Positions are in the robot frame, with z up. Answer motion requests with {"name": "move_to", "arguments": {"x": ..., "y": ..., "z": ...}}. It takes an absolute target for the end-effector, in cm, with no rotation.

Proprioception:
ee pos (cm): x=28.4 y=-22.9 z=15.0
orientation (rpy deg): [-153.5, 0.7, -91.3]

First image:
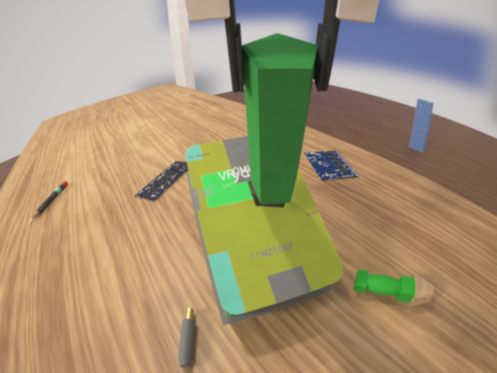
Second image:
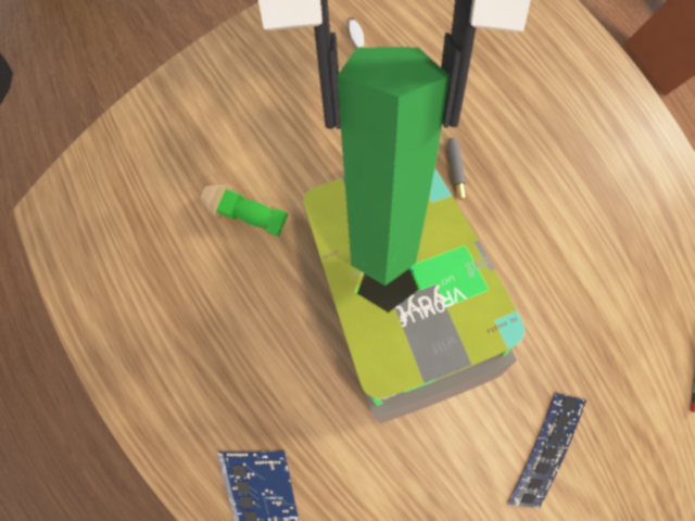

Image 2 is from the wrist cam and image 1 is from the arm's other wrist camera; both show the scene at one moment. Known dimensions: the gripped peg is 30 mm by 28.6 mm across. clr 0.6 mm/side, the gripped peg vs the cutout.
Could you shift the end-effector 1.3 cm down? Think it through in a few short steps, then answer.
Now at x=28.4 y=-22.9 z=15.0
Move by x=0.0 y=0.0 z=-1.3
x: 28.4 + 0.0 = 28.4
y: -22.9 + 0.0 = -22.9
z: 15.0 - 1.3 = 13.7
So: {"name": "move_to", "arguments": {"x": 28.4, "y": -22.9, "z": 13.7}}
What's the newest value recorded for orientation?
[-153.5, 0.7, -91.3]
